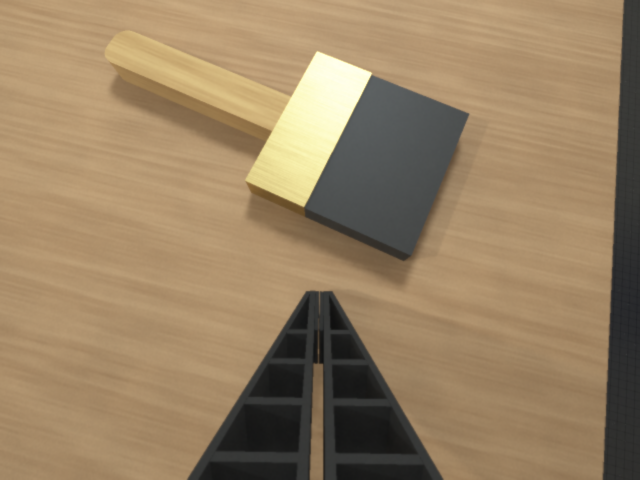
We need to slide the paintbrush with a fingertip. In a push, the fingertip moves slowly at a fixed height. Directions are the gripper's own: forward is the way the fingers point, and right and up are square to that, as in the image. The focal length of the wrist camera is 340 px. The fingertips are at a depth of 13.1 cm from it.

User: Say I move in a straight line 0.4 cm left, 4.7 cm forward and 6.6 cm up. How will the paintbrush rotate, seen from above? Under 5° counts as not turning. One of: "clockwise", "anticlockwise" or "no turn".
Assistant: anticlockwise

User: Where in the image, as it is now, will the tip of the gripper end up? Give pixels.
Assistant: (314, 119)

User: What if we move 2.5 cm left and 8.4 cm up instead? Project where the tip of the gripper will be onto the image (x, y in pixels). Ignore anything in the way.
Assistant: (238, 61)
